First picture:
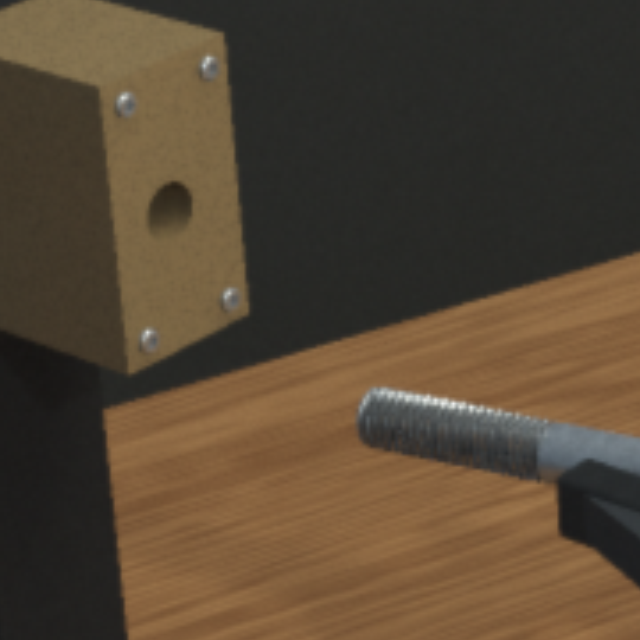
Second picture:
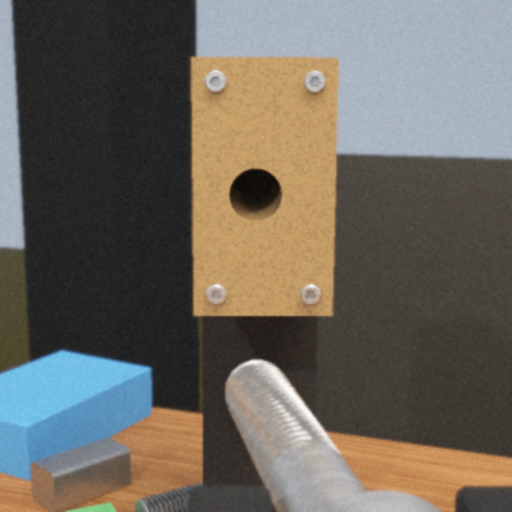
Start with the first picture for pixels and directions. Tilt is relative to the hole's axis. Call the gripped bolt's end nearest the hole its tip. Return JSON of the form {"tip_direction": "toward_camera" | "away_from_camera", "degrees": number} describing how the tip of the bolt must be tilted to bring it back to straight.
{"tip_direction": "away_from_camera", "degrees": 8}
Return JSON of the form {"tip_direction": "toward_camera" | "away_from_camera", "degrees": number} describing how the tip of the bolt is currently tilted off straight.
{"tip_direction": "toward_camera", "degrees": 8}
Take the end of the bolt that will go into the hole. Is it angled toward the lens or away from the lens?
Toward the lens
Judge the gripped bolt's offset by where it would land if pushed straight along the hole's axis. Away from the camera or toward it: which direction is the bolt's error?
Away from the camera.
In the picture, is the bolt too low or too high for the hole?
It's too low in the picture.
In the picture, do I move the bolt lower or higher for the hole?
Move it higher in the picture.
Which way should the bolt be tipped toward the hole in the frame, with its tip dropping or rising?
rising
